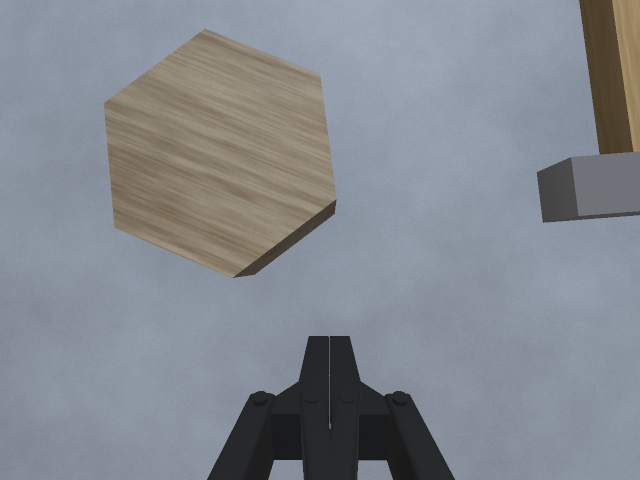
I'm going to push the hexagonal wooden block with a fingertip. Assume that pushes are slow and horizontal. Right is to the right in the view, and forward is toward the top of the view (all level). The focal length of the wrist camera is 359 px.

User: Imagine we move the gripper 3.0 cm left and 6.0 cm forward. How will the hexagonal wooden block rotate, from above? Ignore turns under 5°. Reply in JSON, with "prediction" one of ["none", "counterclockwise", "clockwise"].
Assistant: {"prediction": "none"}
